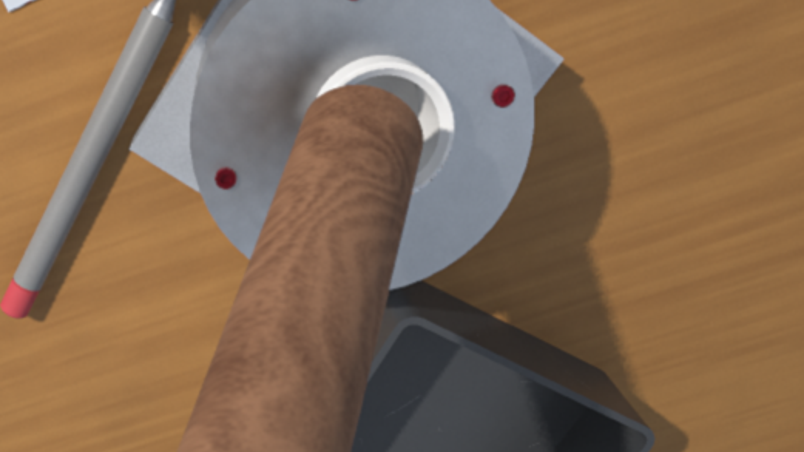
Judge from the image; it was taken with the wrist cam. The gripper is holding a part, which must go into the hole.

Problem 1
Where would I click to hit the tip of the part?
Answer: (362, 136)
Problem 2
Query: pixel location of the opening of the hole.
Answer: (383, 135)
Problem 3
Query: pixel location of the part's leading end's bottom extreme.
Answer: (363, 182)
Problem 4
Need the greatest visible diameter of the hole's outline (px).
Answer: 119 px
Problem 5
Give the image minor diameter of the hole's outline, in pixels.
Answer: 110 px
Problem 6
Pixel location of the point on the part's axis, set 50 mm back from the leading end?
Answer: (312, 298)
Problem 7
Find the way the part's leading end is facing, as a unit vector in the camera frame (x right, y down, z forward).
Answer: [0.28, -0.74, 0.61]
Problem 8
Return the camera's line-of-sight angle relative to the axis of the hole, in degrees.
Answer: 17°
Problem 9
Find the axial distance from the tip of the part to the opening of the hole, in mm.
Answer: 17.7 mm
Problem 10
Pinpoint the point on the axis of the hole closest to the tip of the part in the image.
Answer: (396, 154)
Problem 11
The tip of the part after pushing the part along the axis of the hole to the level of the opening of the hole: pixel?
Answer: (351, 118)
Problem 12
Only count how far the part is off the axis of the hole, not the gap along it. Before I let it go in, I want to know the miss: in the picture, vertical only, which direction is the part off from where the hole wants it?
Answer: Up
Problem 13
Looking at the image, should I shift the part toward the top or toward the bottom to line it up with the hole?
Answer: Shift it toward the bottom of the image.
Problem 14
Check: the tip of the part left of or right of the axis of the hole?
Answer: left
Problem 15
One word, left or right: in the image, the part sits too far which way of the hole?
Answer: left
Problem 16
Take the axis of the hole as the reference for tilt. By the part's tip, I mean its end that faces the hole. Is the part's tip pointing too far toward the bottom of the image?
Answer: No
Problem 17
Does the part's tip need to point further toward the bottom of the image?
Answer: Yes
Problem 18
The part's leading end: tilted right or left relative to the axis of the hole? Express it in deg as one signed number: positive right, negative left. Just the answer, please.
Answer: 17
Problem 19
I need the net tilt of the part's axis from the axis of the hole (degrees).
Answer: 31°
